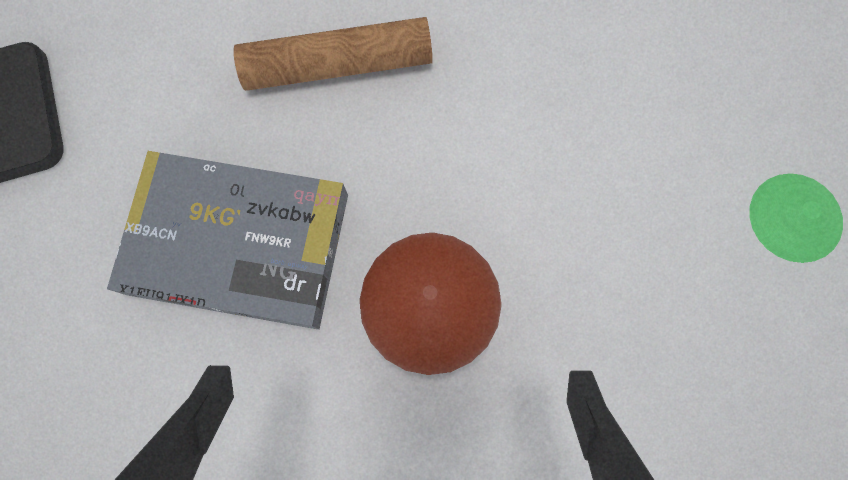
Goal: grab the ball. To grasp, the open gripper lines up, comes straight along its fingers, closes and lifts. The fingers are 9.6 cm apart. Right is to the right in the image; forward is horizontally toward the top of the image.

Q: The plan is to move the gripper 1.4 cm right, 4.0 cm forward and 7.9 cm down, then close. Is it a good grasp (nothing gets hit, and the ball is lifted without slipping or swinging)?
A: Yes.

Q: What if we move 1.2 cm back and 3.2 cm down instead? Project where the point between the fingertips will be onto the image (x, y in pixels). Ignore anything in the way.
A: [403, 422]

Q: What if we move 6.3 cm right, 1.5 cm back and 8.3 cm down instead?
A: [562, 422]

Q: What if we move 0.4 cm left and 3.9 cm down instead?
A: [394, 384]

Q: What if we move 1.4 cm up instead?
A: [396, 383]

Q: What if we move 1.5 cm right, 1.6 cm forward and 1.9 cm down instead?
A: [448, 333]

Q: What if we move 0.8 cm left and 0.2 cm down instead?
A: [373, 384]

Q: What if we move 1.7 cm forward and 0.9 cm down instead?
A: [401, 328]
